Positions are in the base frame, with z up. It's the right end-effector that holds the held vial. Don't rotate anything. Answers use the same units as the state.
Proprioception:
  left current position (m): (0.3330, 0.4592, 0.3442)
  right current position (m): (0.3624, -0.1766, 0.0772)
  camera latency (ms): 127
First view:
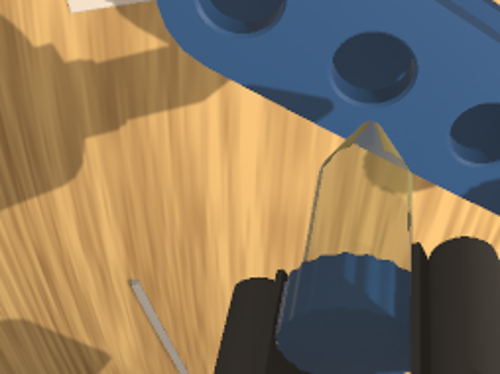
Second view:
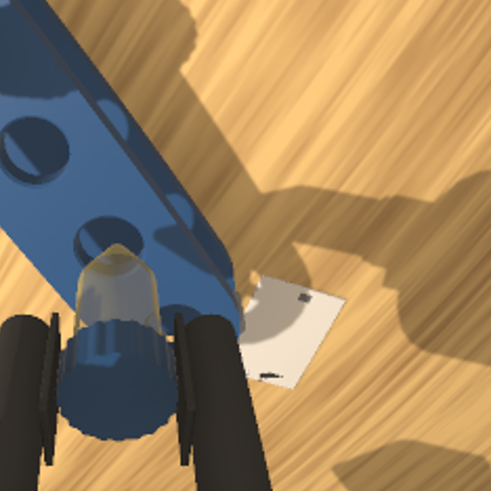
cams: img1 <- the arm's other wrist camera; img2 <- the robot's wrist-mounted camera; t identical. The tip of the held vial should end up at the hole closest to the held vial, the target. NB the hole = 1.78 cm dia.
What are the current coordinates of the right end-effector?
(0.3624, -0.1766, 0.0772)

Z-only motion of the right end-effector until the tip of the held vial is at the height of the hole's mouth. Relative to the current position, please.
(0.0000, 0.0000, -0.0118)

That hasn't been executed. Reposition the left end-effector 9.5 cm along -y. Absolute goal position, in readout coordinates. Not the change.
(0.3330, 0.3642, 0.3442)
